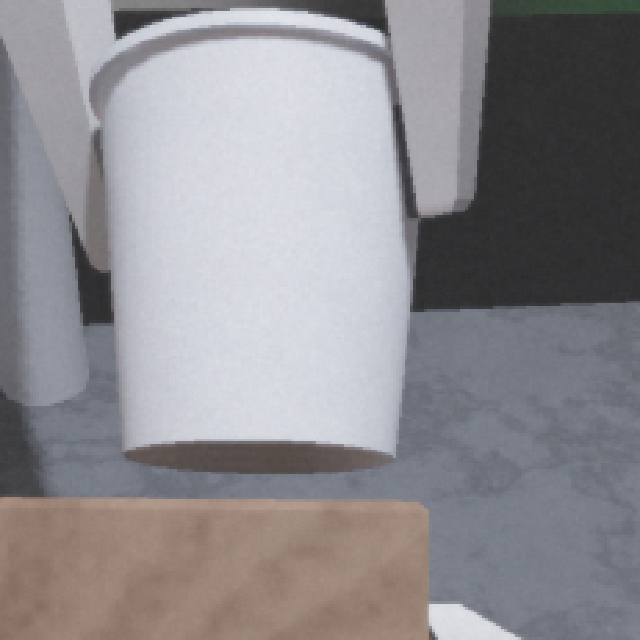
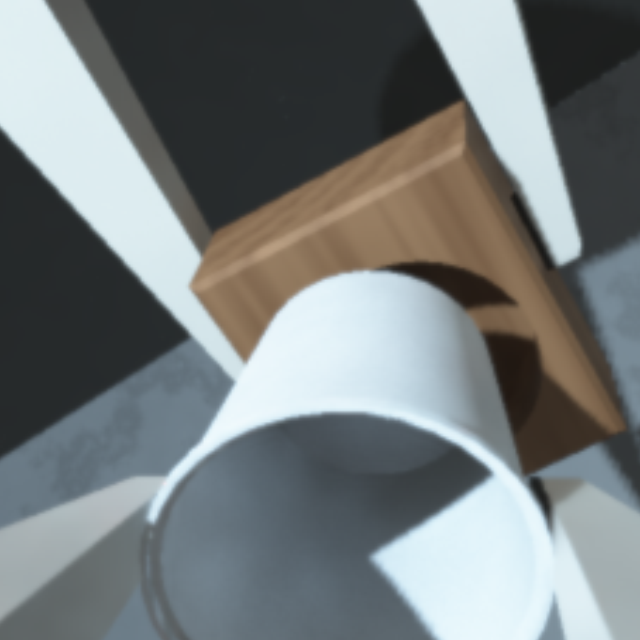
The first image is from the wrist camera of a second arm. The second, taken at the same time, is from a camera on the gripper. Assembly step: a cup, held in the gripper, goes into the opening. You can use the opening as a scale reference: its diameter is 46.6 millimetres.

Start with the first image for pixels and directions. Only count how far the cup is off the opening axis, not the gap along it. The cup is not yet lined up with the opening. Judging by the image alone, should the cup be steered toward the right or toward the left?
Toward the left

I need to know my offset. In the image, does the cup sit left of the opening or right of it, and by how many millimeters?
Right of it, 5 mm

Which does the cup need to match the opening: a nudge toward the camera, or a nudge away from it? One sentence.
It needs a nudge away from the camera.

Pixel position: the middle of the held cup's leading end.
(259, 459)

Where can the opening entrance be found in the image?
(225, 518)

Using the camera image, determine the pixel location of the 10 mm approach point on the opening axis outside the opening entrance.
(227, 458)

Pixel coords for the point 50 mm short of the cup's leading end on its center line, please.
(264, 156)

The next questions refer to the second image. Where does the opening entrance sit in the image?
(422, 372)

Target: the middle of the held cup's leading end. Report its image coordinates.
(375, 378)

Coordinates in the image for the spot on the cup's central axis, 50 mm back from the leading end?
(355, 540)

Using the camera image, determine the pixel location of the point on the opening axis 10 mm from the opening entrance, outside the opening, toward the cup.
(421, 397)

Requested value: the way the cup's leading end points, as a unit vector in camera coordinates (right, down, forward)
[-0.06, -0.46, 0.89]

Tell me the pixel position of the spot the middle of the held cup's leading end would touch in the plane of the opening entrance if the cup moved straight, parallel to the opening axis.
(378, 355)

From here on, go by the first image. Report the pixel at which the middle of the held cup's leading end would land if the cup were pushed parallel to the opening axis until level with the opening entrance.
(258, 515)

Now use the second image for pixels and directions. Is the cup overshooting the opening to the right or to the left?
left

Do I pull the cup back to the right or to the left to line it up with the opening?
right
